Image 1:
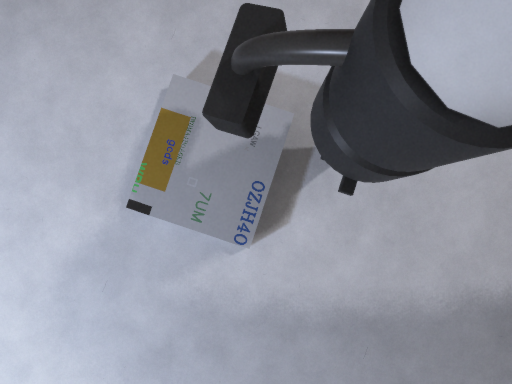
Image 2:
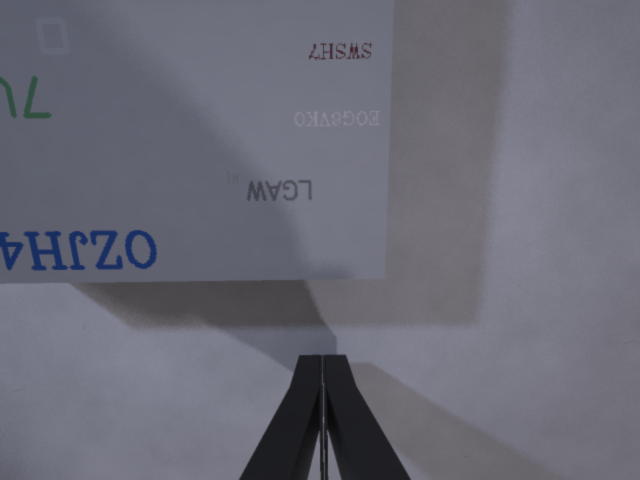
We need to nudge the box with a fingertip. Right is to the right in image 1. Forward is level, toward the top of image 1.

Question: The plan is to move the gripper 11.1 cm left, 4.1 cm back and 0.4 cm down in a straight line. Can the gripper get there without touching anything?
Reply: No
